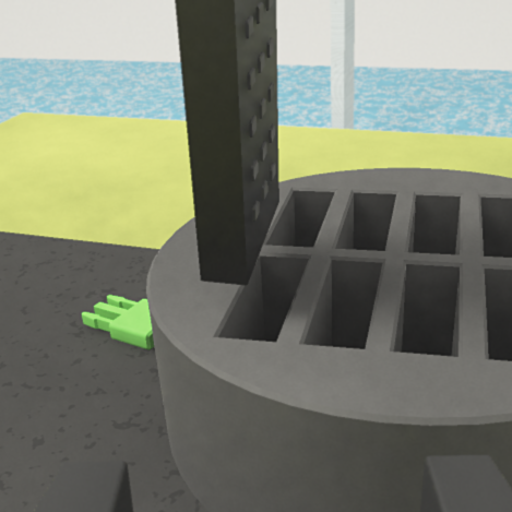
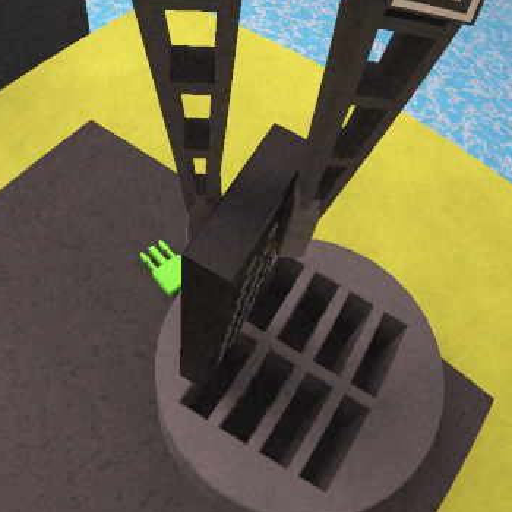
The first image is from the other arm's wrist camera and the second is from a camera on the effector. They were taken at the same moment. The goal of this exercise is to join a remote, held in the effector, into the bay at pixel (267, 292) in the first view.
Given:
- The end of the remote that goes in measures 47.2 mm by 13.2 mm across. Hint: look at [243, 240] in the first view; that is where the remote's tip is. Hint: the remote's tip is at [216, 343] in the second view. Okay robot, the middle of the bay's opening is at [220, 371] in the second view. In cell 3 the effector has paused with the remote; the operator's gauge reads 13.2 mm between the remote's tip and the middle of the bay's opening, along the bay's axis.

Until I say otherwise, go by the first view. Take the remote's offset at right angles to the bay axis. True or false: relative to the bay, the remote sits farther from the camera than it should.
True
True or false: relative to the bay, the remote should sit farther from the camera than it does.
False
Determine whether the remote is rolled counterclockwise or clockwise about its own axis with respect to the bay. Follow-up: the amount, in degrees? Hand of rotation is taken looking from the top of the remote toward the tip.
counterclockwise, 1 deg
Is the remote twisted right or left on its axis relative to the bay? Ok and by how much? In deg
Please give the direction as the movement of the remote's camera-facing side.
right, 1 deg
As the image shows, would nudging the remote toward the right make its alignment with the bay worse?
No
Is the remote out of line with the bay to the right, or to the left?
left
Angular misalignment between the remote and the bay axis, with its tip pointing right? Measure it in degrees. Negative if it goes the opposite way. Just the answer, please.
-1
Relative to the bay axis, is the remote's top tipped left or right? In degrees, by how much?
right, 1 deg
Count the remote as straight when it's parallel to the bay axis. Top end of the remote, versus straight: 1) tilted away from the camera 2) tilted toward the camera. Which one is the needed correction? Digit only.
1
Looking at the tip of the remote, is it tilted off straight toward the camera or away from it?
Away
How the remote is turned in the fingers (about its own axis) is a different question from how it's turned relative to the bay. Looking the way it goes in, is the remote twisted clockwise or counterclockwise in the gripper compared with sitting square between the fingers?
It's twisted clockwise in the gripper.
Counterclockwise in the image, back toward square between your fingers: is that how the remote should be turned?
Yes
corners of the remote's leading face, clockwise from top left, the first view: [241, 202], [276, 205], [245, 285], [204, 281]
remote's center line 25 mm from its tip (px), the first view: [239, 162]
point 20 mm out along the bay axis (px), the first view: [263, 230]
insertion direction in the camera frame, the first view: [0.05, 0.86, 0.51]
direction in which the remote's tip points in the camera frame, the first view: [0.02, 0.80, 0.60]
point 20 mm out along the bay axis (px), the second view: [224, 358]
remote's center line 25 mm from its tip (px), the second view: [220, 328]
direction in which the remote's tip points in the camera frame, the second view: [0.01, 0.38, 0.92]
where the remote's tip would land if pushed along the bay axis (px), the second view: [214, 352]
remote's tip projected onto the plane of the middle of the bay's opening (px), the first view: [246, 279]
